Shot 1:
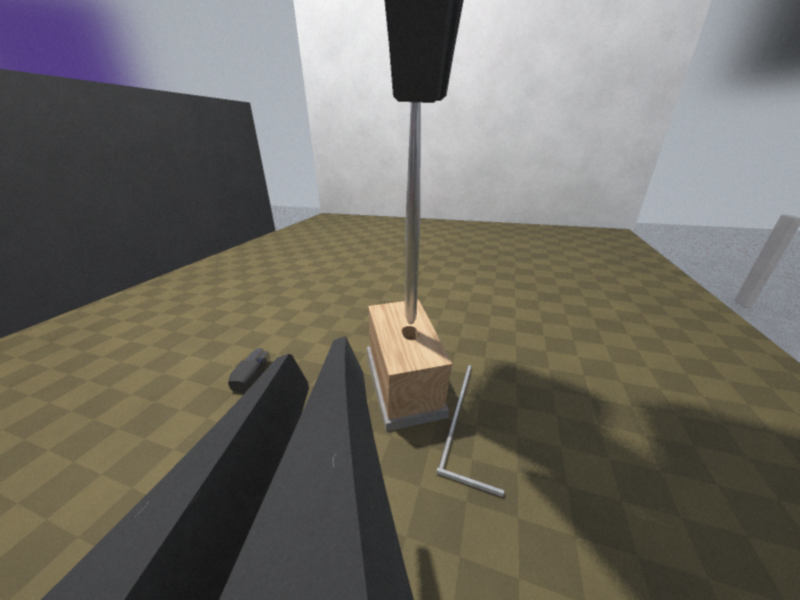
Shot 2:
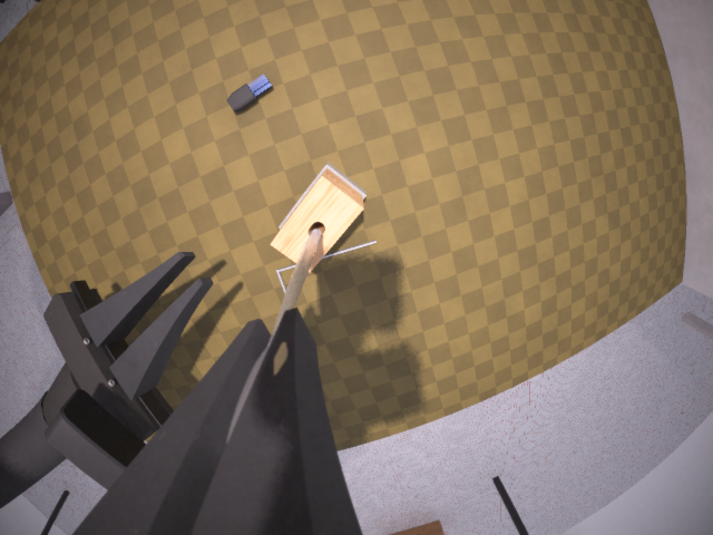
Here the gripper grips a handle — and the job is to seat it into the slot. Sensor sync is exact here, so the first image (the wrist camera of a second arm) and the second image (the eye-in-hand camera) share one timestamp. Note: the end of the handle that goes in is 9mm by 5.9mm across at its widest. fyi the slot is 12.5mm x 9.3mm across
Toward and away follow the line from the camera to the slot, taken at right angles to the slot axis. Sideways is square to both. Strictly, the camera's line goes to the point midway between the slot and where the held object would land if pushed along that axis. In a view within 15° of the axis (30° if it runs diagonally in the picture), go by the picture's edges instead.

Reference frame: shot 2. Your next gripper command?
It's lined up and straight, so push it straight in.

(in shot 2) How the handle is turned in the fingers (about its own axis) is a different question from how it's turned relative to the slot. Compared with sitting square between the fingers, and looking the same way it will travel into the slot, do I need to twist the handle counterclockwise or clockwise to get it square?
clockwise

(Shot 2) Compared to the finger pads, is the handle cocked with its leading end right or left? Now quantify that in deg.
0 degrees
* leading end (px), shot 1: (410, 321)
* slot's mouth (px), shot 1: (410, 332)
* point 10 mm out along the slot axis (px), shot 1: (411, 319)
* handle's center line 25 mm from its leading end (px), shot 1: (411, 283)
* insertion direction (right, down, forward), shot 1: [-0.01, 0.81, 0.59]
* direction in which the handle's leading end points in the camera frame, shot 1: [0.01, 0.82, 0.58]
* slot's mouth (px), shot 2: (316, 230)
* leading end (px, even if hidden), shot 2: (315, 233)
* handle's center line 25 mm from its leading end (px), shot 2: (310, 246)
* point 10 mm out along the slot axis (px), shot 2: (314, 235)
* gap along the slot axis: 7.9 mm
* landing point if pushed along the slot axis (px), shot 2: (317, 229)
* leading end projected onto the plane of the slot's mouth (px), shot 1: (409, 331)
